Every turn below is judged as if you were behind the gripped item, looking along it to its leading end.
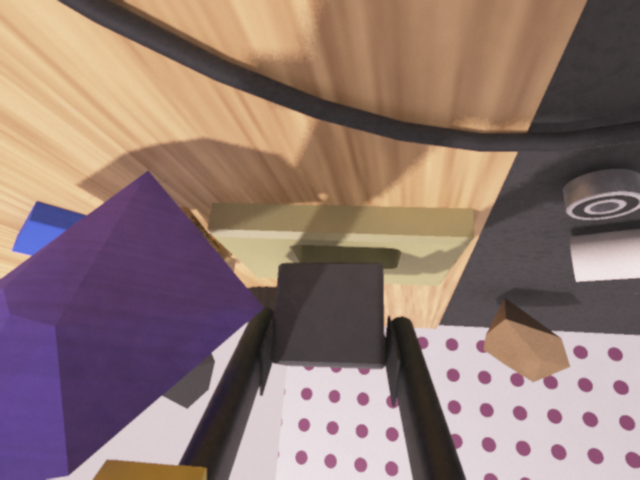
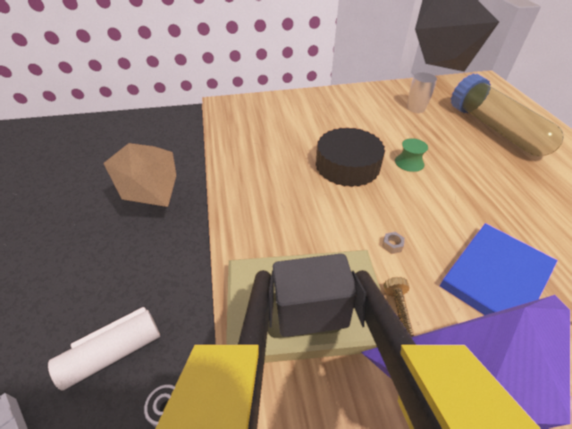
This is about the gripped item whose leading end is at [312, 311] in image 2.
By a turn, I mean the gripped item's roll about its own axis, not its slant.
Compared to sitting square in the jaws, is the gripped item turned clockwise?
No
